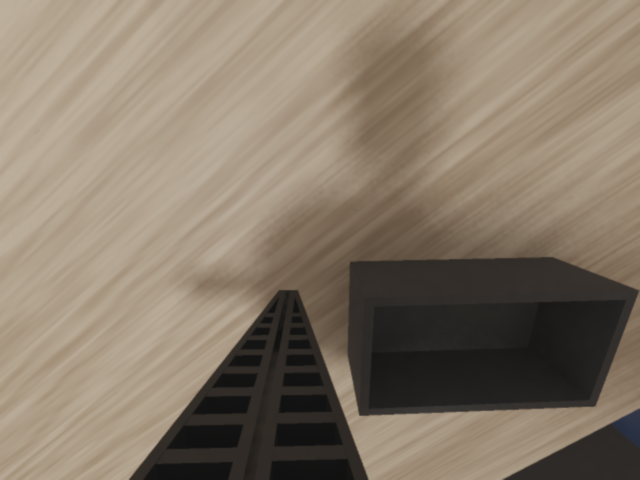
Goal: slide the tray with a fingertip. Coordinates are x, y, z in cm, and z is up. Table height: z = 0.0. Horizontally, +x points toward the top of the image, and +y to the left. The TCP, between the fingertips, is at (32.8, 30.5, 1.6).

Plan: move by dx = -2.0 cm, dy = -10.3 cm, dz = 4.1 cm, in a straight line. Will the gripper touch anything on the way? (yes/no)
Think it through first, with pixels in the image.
Path of the gripper's tip: (288, 301) to (572, 404)
Height above the table: 1.6 cm to 5.6 cm
After 2.7 cm, a finger hits the tray at (363, 323).
Answer: yes
